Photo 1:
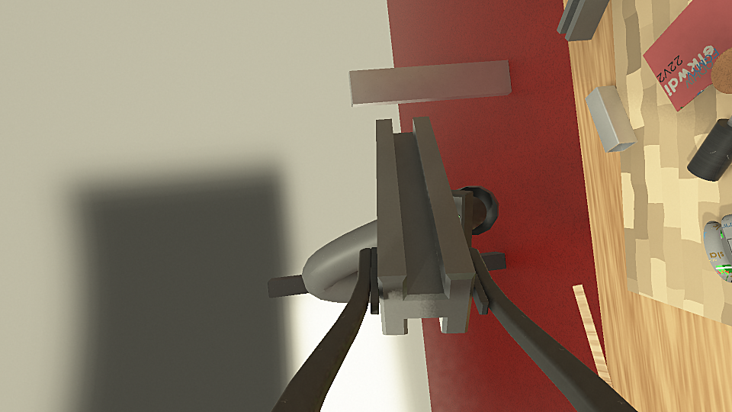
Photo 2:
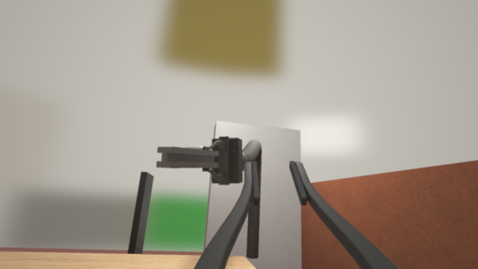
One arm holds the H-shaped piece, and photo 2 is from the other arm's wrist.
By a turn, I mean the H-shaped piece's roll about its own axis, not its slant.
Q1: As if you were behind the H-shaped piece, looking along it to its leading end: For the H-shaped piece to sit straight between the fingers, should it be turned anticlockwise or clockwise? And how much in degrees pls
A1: clockwise, 2.9°
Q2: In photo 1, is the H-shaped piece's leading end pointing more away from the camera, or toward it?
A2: away
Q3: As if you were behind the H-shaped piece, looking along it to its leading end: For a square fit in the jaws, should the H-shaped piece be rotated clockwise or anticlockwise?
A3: clockwise
